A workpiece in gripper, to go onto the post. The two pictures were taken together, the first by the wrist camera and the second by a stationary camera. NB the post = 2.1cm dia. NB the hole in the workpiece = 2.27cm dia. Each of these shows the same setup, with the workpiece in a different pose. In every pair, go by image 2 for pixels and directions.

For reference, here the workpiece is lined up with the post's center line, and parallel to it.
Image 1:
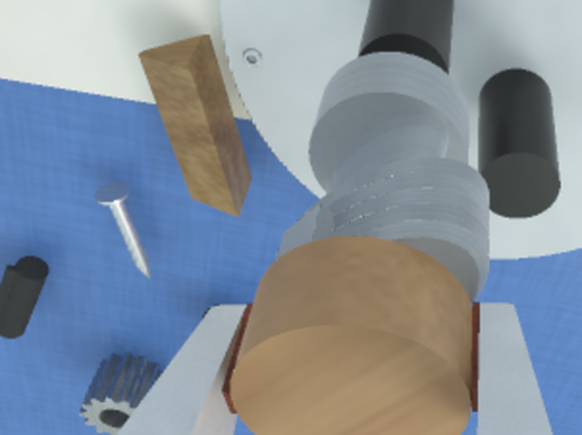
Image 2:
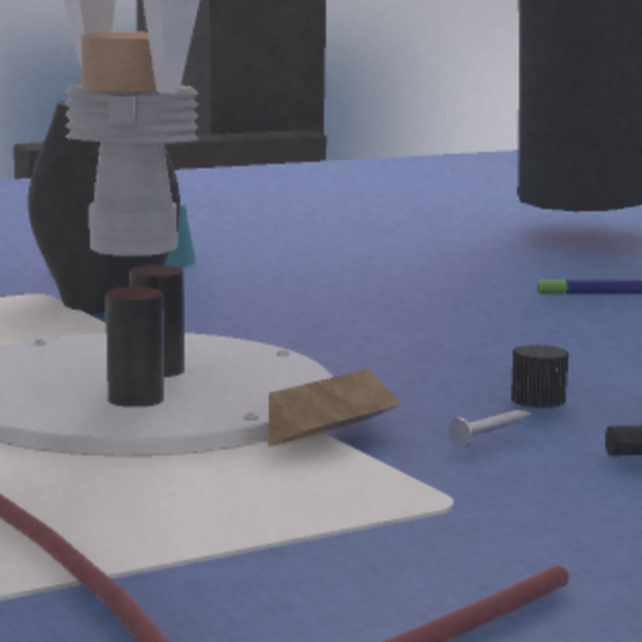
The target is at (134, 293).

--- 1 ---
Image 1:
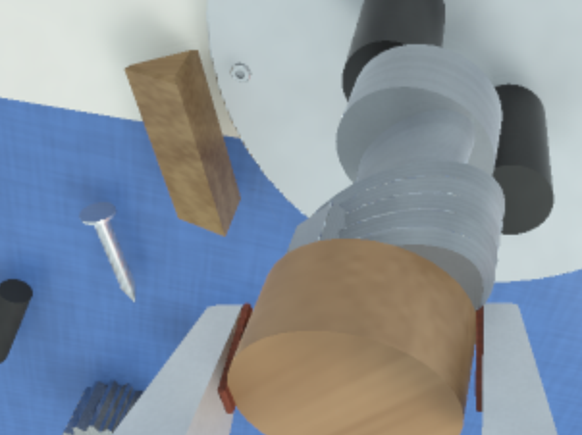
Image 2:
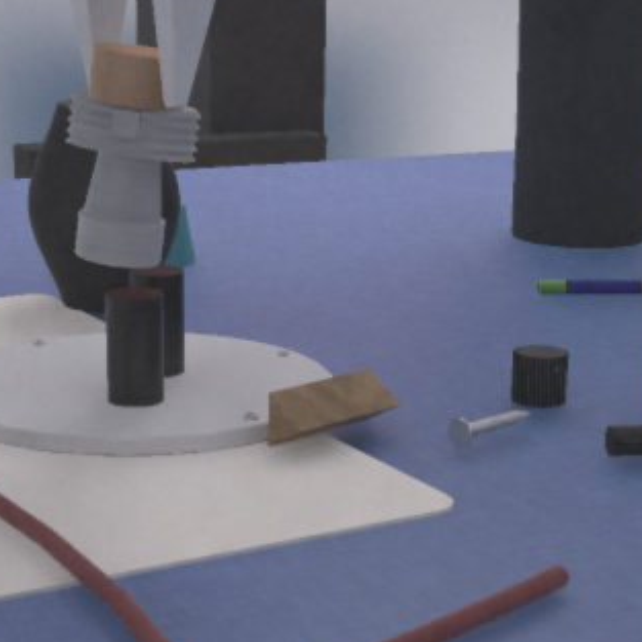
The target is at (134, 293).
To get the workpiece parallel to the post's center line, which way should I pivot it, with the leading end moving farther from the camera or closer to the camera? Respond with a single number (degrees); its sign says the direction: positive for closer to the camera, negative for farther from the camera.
1.9
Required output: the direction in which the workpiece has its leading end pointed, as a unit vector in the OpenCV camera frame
[-0.14, 0.93, 0.34]
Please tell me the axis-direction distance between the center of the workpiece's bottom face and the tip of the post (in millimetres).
12 mm

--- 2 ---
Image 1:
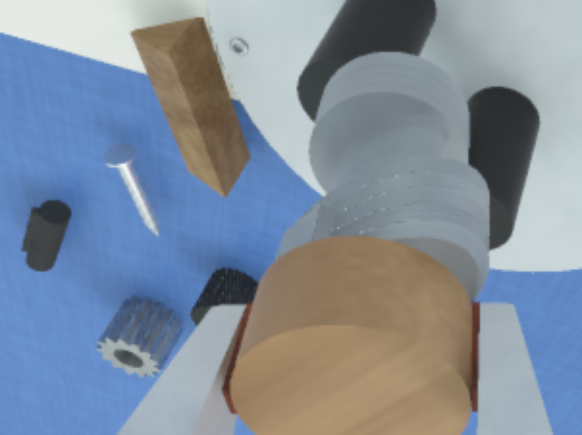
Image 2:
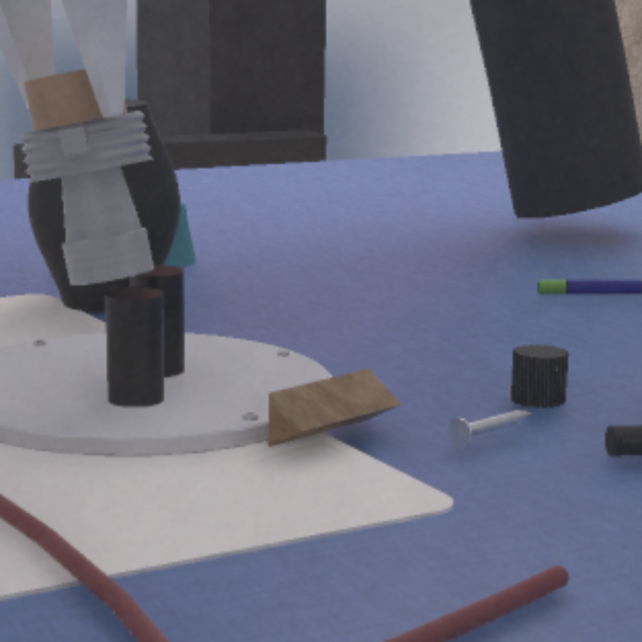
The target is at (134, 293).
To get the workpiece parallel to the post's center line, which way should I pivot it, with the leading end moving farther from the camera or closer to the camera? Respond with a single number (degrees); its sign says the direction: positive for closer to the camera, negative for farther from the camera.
-6.6
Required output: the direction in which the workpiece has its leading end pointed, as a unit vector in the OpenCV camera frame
[0.19, 0.96, 0.21]
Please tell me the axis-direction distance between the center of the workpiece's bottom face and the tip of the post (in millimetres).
4 mm

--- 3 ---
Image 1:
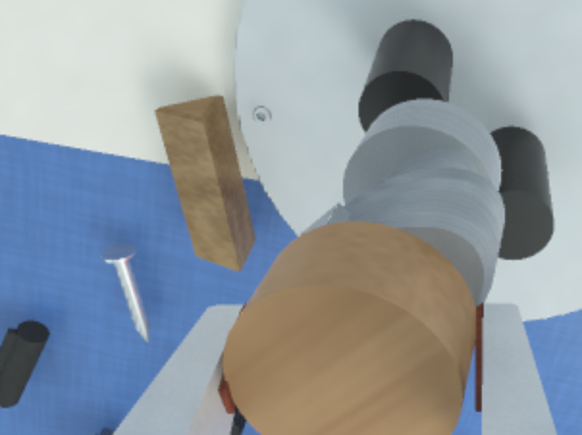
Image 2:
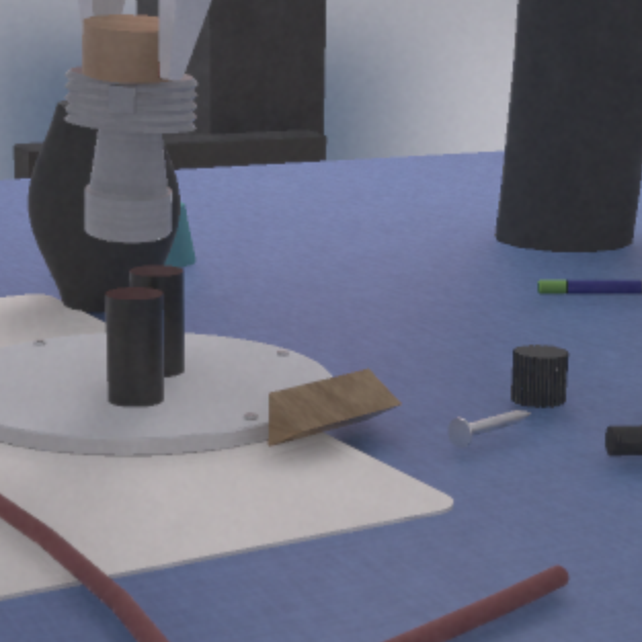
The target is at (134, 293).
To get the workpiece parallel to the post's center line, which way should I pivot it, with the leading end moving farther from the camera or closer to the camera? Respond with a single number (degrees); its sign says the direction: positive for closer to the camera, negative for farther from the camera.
5.9
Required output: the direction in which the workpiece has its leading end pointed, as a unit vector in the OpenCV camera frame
[-0.05, 0.91, 0.41]
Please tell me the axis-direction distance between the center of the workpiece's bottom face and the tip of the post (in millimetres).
21 mm

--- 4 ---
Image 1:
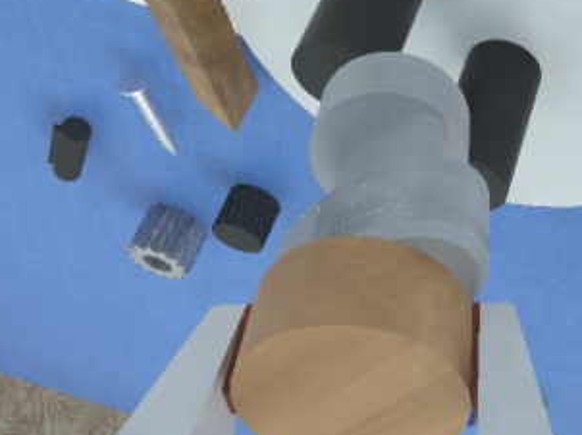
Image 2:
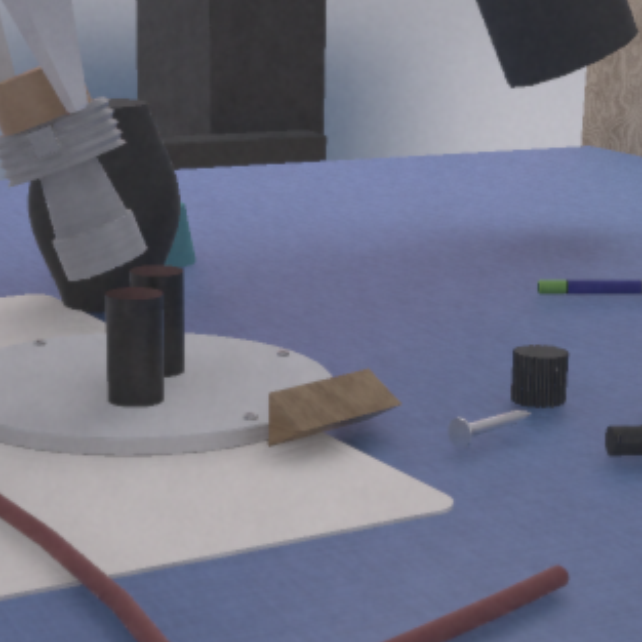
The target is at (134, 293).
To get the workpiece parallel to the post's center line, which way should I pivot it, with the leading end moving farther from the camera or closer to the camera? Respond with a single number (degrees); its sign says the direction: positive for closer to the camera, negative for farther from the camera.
-2.2
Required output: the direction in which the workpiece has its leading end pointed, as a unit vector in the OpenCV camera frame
[0.36, 0.89, 0.28]
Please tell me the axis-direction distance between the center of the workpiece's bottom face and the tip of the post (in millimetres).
8 mm
